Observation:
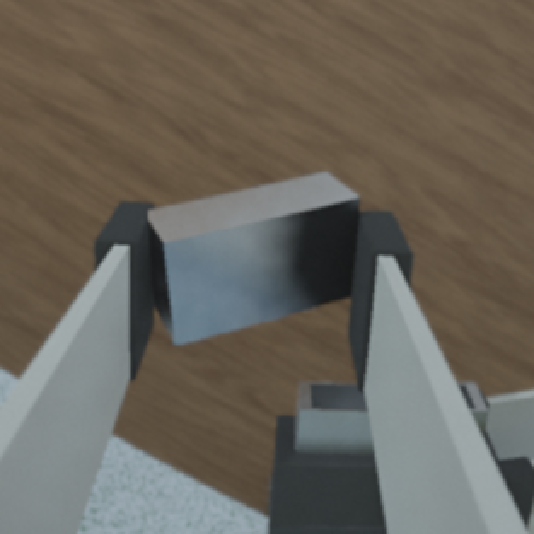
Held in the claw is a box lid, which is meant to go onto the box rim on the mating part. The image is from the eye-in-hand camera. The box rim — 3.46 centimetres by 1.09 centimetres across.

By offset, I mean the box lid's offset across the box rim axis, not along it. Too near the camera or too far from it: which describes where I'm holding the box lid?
Too far from it.
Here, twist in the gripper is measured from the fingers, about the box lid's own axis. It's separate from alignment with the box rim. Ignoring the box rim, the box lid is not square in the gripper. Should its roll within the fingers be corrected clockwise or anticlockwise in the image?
Clockwise
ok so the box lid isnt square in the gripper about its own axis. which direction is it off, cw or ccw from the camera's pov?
ccw
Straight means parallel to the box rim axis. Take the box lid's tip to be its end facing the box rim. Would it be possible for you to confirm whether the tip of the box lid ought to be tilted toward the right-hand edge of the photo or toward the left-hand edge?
It ought to be tilted toward the left-hand edge.
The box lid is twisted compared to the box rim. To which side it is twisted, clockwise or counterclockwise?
Counterclockwise
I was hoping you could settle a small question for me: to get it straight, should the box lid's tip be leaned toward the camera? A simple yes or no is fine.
Yes
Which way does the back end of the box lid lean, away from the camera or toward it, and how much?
Toward the camera, 10 degrees.
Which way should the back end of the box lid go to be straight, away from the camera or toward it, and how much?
Away from the camera, 10 degrees.
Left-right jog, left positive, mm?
-27.0 mm
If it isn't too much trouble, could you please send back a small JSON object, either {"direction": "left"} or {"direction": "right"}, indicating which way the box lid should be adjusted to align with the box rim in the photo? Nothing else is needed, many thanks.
{"direction": "right"}
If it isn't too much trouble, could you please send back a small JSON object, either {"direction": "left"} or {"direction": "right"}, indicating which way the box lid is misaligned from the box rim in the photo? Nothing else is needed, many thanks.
{"direction": "left"}
